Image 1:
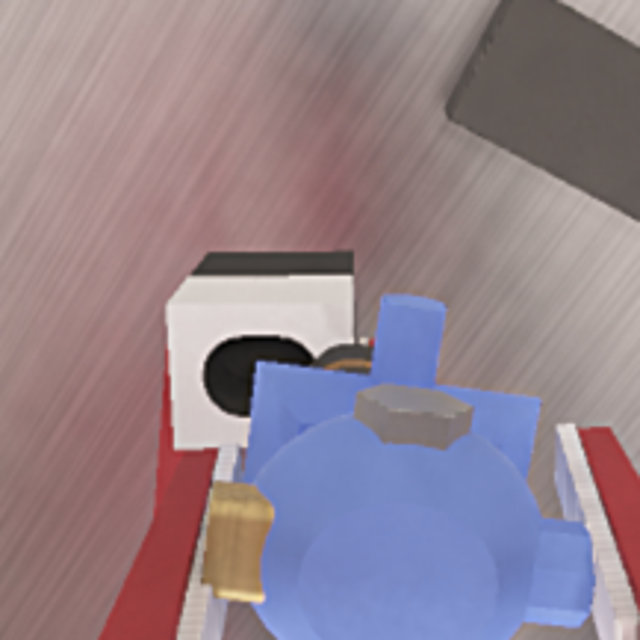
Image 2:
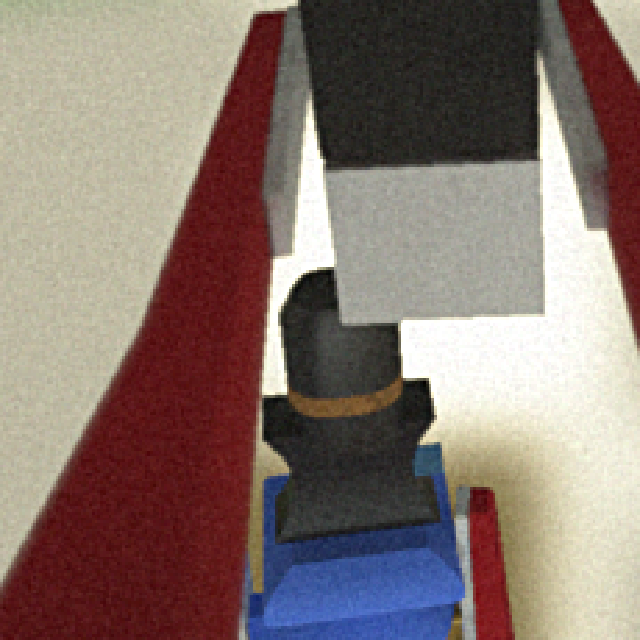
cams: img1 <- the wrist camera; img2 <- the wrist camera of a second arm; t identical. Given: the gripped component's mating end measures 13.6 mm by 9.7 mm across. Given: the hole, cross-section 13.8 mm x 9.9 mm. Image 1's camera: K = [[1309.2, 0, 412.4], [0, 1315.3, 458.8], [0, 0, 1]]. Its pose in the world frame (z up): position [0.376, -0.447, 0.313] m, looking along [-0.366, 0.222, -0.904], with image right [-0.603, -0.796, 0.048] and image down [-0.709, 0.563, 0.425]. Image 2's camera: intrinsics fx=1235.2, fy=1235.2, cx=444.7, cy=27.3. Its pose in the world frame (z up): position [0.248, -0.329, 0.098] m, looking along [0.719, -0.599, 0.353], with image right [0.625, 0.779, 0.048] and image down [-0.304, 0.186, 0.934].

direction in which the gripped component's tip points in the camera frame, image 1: [-0.07, -0.30, 0.95]
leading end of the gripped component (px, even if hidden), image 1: (365, 379)
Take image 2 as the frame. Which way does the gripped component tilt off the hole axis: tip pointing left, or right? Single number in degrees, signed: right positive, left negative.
2
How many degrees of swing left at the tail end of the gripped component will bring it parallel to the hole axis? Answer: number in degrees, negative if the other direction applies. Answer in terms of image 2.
-2
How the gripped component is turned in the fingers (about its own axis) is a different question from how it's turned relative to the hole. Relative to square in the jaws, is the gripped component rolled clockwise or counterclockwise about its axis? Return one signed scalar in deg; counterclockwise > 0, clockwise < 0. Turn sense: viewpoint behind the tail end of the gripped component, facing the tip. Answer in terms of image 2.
-11
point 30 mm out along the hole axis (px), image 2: (462, 461)
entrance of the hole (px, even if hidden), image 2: (445, 265)
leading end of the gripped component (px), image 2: (337, 286)
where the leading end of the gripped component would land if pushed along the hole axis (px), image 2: (334, 270)
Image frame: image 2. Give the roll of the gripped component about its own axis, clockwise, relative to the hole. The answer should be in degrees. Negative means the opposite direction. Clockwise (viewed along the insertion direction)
9
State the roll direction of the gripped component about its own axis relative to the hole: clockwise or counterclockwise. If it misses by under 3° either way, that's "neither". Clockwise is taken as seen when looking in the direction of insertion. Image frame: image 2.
clockwise
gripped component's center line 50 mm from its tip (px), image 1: (389, 530)
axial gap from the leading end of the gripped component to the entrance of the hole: 2.3 mm
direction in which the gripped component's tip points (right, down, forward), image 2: [-0.03, -0.88, -0.48]
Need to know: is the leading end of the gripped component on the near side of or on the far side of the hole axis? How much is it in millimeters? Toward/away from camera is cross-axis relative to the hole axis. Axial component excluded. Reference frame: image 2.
far side, 1.6 mm
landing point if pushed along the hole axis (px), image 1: (365, 375)
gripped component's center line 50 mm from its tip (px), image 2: (363, 585)
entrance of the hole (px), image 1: (261, 376)
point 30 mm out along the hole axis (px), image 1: (236, 451)
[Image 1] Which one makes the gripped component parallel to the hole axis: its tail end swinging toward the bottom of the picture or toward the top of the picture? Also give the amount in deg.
0°
